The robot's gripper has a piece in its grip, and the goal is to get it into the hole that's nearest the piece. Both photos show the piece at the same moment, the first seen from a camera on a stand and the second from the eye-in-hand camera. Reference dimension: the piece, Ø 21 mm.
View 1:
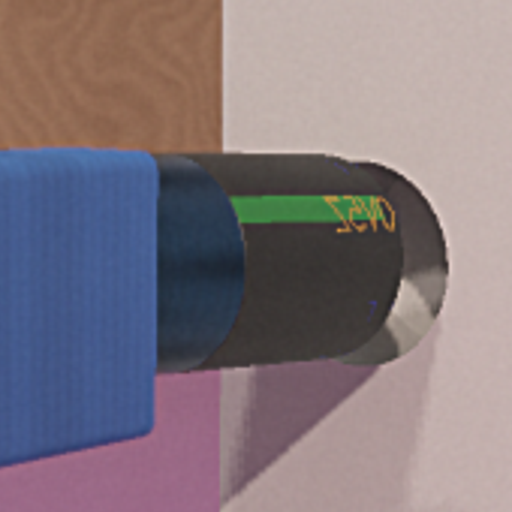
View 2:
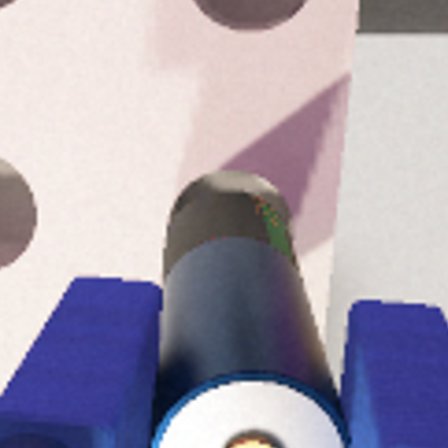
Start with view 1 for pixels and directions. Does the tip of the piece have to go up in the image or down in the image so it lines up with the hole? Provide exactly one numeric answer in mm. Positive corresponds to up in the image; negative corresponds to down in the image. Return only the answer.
-1.3
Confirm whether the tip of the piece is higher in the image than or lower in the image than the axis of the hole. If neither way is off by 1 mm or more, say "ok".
Higher
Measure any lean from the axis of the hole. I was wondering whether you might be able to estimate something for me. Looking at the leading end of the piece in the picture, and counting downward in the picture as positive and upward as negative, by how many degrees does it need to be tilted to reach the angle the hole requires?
-3.3°
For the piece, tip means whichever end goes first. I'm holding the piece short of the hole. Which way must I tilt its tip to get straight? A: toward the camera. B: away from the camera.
B
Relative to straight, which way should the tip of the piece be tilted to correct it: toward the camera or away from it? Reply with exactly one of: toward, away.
away
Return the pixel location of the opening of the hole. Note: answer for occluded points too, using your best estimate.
(358, 264)
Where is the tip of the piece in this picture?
(321, 257)
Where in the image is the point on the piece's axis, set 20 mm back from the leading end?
(197, 262)
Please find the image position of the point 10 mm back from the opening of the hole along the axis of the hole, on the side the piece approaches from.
(307, 271)
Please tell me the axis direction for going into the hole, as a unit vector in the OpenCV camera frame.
[0.55, -0.17, 0.82]
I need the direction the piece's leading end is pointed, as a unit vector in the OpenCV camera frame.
[0.62, -0.12, 0.78]
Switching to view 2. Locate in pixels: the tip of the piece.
(227, 251)
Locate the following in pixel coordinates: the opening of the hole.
(230, 232)
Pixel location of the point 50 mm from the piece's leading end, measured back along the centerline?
(241, 381)
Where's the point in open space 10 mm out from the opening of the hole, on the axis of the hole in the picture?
(227, 247)
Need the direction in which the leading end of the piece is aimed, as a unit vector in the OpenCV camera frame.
[-0.02, -0.35, 0.94]
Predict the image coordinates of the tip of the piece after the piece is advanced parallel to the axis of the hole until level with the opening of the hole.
(229, 239)
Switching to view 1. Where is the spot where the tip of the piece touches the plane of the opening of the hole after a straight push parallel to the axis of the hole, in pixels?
(359, 252)
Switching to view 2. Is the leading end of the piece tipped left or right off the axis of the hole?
Left
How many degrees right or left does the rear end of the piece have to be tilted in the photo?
4.4° left.
